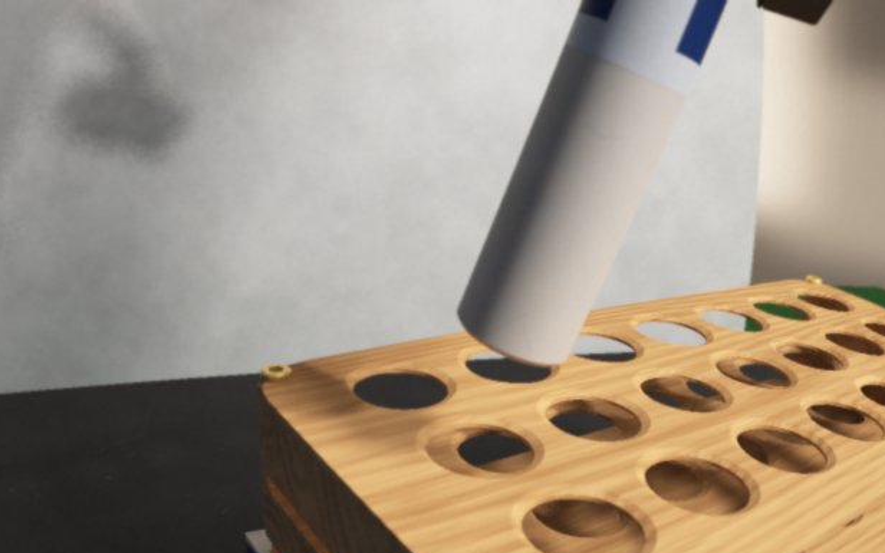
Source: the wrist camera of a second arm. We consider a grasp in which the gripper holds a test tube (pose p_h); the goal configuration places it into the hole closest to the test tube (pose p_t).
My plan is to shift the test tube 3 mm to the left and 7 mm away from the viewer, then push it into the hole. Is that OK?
No. Tilt the test tube's rear end 17° to the left, pivoting on its tip. Then make that move, and slide it straight in.
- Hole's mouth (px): (480,444)
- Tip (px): (510,337)
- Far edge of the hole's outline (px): (483,419)
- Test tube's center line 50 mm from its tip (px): (640,35)
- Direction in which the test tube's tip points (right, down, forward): [-0.32, 0.81, 0.50]
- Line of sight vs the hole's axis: 61°
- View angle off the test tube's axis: 70°
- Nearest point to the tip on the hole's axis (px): (492,319)
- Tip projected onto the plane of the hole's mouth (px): (495,467)
